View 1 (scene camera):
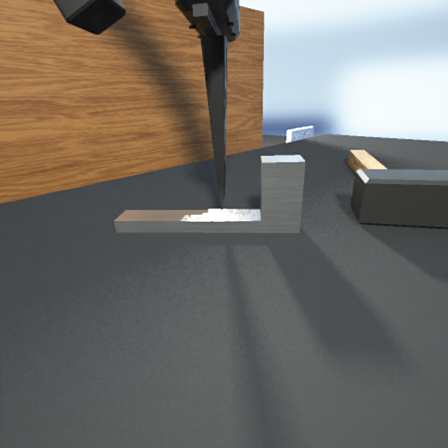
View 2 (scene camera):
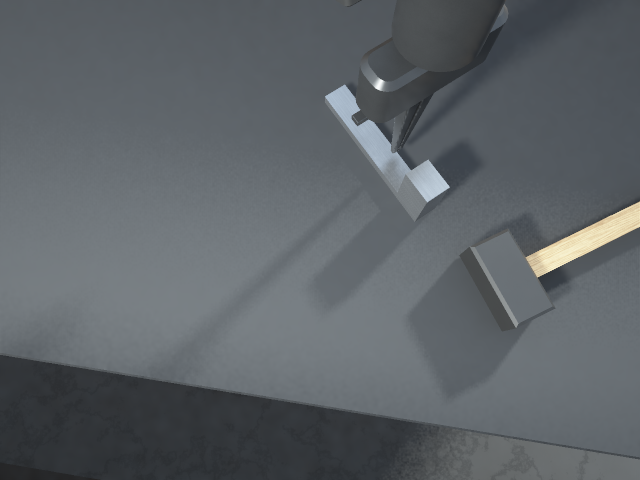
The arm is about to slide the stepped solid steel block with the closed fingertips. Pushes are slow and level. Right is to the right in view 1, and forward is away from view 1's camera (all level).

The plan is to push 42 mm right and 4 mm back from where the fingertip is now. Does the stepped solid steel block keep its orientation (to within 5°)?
Yes
